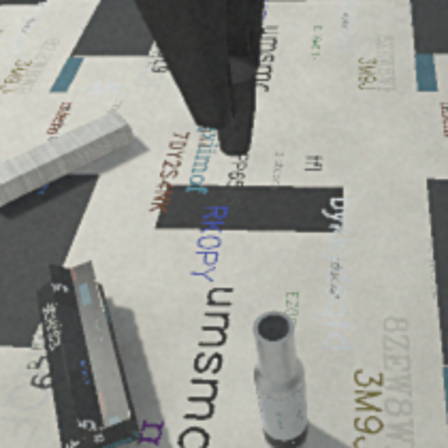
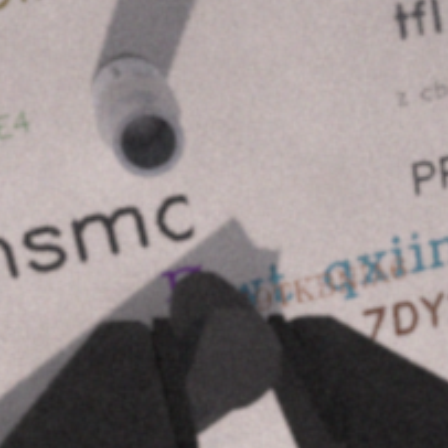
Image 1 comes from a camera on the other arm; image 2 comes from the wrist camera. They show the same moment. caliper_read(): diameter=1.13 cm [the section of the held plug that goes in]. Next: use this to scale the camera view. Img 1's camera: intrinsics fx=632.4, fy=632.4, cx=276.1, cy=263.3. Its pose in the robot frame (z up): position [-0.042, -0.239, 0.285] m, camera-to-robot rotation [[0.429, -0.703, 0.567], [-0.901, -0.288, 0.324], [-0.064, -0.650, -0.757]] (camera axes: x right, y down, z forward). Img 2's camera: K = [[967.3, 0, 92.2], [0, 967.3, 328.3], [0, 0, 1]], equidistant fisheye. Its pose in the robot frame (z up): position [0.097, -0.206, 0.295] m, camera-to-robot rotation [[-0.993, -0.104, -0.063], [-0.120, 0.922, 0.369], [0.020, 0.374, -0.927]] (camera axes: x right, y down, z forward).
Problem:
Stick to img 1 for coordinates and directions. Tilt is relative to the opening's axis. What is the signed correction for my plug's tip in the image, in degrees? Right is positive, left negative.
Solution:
5°
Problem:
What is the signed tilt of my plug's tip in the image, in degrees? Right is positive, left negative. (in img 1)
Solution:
-5°
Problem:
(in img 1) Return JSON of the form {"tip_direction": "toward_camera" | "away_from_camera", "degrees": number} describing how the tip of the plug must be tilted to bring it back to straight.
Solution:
{"tip_direction": "toward_camera", "degrees": 2}
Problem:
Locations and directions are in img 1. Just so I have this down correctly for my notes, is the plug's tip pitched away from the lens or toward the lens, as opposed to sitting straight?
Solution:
Away
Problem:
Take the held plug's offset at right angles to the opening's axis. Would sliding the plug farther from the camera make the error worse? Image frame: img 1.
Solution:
Yes
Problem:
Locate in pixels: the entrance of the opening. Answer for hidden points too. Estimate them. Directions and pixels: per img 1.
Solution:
(273, 327)
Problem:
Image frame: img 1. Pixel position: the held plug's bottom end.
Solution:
(235, 146)
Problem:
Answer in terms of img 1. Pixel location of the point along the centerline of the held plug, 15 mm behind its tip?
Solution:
(233, 101)
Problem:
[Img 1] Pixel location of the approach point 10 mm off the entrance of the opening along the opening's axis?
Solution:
(271, 311)
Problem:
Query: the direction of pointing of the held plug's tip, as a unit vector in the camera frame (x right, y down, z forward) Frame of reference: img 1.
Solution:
[-0.03, 0.64, 0.77]
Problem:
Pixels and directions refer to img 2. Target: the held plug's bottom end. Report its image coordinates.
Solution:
(201, 301)
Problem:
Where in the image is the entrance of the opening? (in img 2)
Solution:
(148, 142)
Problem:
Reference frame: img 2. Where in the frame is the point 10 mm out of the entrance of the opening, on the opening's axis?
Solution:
(152, 151)
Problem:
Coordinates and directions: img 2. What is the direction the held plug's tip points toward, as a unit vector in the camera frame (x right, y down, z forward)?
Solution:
[-0.01, -0.29, 0.96]
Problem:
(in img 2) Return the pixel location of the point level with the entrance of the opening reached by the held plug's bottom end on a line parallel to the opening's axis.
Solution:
(151, 164)
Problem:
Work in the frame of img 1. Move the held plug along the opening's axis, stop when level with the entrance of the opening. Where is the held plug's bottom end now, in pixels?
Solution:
(260, 326)
